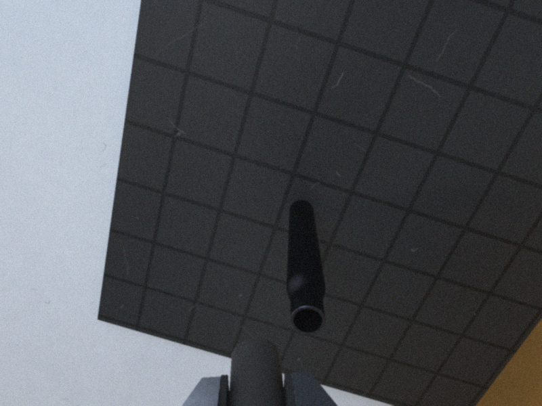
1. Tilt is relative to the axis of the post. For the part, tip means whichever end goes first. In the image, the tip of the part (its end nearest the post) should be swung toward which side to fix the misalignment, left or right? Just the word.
right
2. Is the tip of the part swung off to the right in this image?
No.
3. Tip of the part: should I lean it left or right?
Right.
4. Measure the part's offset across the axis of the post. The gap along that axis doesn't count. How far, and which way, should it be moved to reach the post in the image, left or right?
15.5 mm right
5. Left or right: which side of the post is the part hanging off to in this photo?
left
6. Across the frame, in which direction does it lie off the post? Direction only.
left
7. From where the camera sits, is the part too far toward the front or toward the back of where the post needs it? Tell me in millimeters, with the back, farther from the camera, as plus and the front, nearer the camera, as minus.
+7.6 mm
